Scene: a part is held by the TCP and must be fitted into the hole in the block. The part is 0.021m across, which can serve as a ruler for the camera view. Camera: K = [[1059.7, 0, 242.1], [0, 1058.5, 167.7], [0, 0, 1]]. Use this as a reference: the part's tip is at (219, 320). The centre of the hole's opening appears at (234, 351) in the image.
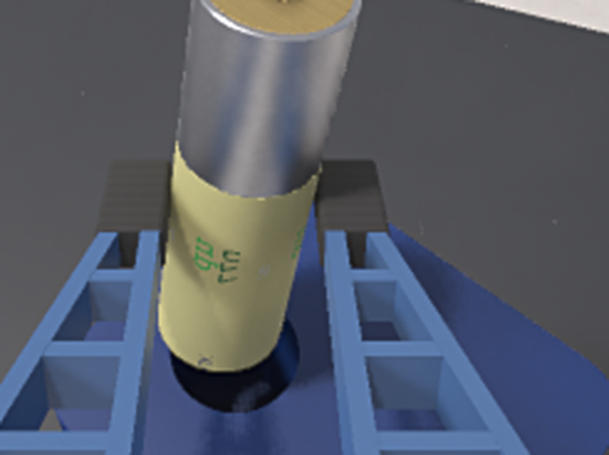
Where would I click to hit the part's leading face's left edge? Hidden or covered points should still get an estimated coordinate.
(157, 315)
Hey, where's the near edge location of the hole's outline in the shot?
(234, 413)
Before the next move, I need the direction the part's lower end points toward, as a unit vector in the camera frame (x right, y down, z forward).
[-0.12, 0.70, 0.71]
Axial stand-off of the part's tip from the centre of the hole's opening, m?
0.0107 m
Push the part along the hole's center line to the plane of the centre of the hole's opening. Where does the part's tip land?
(219, 346)
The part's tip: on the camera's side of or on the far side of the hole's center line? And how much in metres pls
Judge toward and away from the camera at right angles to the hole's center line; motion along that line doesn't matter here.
Far side, 0.0009 m
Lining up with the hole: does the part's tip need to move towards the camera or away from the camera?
Towards
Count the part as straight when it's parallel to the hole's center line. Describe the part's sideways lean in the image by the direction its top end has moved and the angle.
Right, 6°
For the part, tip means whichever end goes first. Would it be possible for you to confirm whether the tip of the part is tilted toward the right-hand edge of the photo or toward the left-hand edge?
It is tilted toward the left-hand edge.
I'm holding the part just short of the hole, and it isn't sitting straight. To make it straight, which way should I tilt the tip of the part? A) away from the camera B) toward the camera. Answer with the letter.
A
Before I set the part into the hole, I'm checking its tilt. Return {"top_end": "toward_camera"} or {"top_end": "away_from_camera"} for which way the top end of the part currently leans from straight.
{"top_end": "away_from_camera"}
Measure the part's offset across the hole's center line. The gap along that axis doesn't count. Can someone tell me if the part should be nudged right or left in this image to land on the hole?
It should be nudged right.
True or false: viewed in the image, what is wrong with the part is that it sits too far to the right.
False
